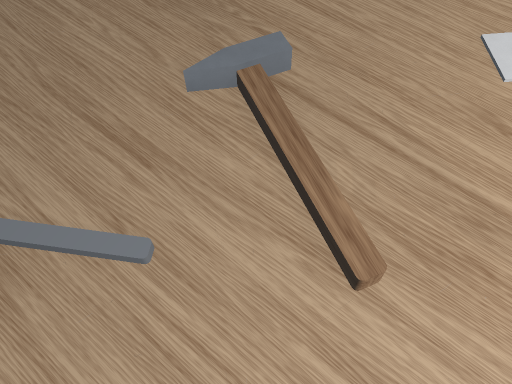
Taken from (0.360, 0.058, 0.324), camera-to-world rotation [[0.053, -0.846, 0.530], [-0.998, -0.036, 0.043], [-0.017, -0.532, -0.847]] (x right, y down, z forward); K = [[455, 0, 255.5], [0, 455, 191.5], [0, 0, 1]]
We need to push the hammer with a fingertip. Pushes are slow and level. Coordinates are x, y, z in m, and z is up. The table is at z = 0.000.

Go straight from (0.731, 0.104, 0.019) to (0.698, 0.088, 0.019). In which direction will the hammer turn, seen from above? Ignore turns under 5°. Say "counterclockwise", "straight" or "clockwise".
straight
